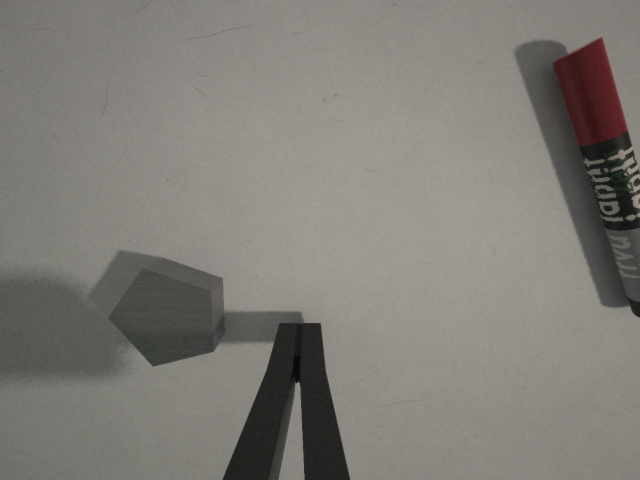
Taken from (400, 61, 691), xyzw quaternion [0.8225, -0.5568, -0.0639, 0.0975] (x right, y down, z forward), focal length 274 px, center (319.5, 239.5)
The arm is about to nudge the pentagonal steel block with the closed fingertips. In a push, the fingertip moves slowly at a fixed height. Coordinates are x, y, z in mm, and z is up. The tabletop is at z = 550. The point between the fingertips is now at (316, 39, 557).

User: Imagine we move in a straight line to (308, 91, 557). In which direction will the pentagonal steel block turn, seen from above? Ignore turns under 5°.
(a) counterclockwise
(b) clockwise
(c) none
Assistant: c

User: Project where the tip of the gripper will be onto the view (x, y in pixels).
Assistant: (204, 317)

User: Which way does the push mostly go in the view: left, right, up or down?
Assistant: left

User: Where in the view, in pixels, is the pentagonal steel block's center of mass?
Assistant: (174, 311)
